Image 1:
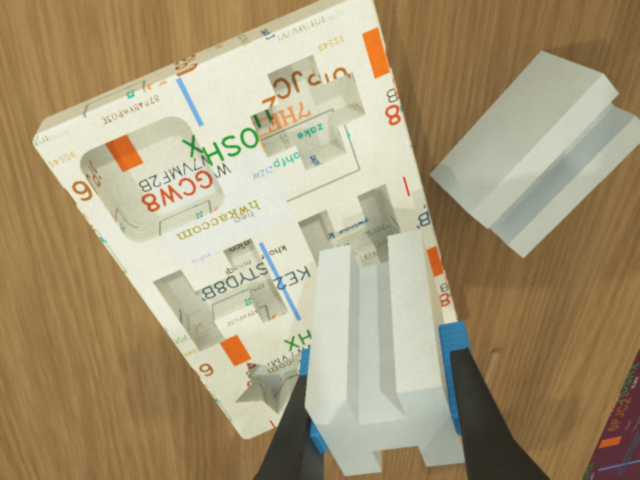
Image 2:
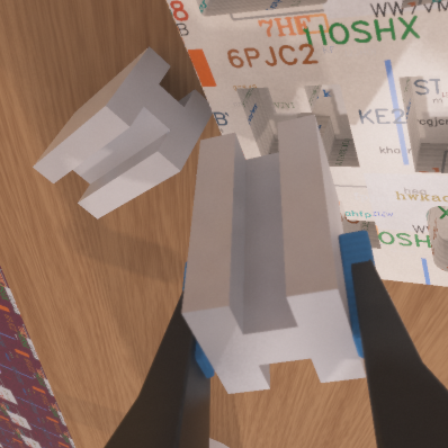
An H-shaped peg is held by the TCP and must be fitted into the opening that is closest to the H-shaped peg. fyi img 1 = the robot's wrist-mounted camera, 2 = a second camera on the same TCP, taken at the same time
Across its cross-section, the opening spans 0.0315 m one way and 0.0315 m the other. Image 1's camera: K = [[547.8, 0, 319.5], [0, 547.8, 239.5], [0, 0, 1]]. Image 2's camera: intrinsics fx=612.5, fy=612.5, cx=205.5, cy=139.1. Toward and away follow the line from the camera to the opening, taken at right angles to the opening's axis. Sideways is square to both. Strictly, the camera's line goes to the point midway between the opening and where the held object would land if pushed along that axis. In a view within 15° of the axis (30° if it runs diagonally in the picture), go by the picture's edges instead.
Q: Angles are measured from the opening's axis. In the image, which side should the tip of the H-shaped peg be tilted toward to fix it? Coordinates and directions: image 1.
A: Left
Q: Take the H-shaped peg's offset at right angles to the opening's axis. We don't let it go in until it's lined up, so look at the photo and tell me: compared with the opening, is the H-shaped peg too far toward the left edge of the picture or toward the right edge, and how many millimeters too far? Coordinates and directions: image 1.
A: Toward the right edge, 1 mm
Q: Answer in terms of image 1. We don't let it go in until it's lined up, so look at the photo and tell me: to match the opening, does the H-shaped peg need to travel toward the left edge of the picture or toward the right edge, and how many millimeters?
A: Toward the left edge, 1 mm
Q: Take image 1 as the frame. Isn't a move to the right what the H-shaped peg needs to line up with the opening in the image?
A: No
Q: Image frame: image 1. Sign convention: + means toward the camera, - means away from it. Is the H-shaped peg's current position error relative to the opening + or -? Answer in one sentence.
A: The error is -.
